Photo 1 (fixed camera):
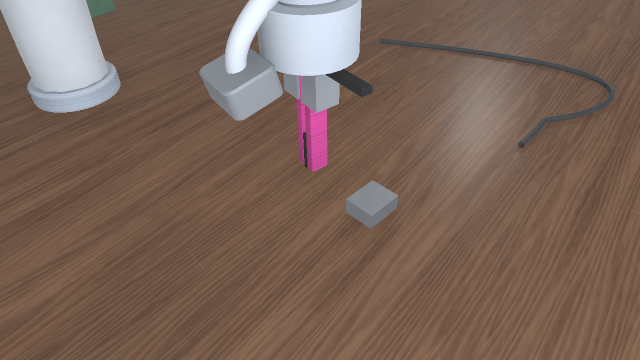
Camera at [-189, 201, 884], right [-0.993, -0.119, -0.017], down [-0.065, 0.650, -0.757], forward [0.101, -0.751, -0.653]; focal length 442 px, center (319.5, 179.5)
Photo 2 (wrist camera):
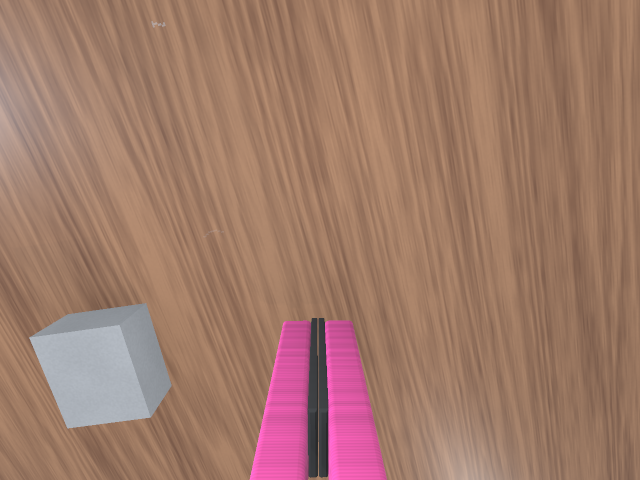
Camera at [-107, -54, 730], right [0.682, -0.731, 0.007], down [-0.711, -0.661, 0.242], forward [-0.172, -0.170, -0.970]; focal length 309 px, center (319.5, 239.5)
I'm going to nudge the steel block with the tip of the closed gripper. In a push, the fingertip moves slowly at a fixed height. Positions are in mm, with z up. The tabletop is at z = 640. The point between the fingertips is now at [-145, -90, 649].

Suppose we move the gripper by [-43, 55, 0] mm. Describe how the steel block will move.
It slides, and turns counterclockwise by about 55° (seen from above).

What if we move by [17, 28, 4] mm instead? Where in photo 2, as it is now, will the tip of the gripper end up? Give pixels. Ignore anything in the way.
[282, 243]

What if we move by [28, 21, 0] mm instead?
[330, 227]
